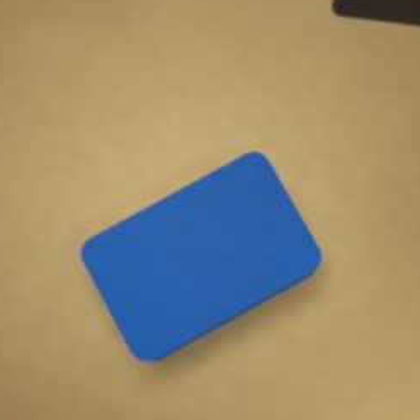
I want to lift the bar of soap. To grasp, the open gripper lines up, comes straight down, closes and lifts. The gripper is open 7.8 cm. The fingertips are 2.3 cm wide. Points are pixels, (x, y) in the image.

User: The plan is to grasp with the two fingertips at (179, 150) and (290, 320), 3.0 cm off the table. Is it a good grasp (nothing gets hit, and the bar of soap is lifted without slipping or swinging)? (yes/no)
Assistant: no
